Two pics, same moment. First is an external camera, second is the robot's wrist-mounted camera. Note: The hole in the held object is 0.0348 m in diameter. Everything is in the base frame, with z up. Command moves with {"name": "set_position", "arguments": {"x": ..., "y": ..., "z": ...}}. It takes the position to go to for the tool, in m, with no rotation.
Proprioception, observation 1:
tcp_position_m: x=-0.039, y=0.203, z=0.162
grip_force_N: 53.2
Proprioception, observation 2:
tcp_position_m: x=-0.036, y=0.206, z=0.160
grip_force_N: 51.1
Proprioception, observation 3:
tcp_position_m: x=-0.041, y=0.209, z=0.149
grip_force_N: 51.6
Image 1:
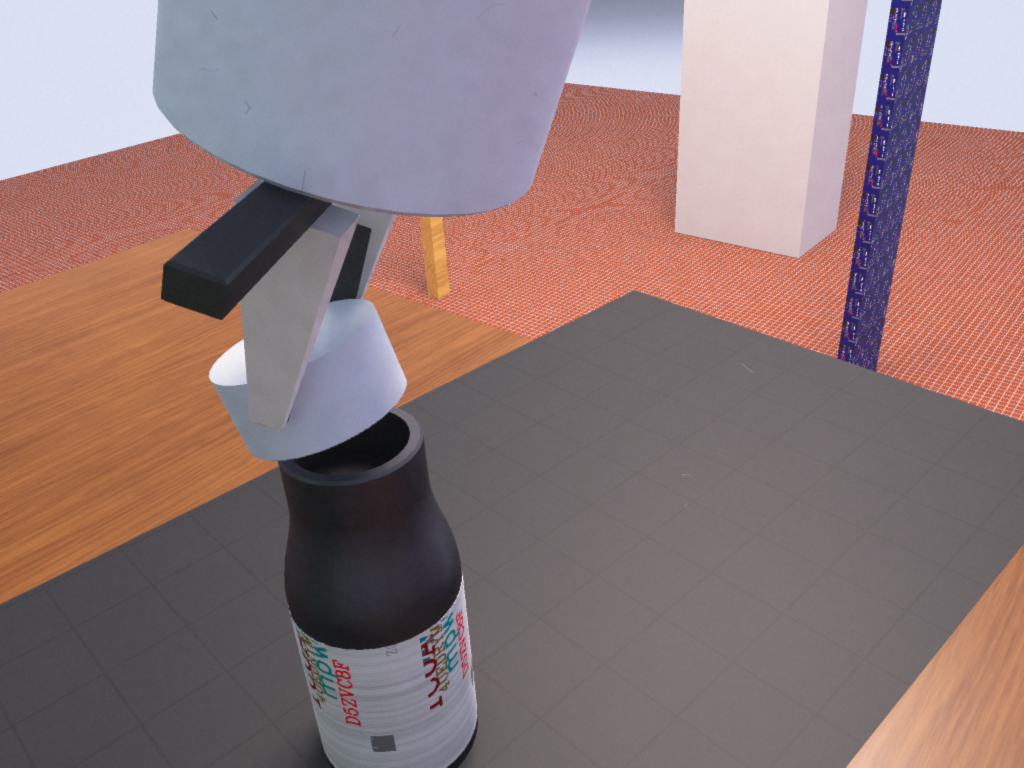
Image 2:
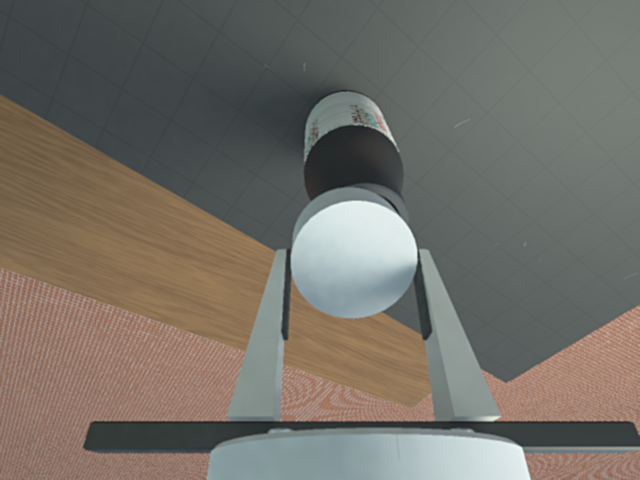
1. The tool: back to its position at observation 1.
{"name": "set_position", "arguments": {"x": -0.039, "y": 0.203, "z": 0.162}}
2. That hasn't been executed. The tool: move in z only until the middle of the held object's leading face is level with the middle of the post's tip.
{"name": "set_position", "arguments": {"x": -0.041, "y": 0.209, "z": 0.137}}
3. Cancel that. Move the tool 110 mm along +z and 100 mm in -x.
{"name": "set_position", "arguments": {"x": -0.141, "y": 0.209, "z": 0.259}}
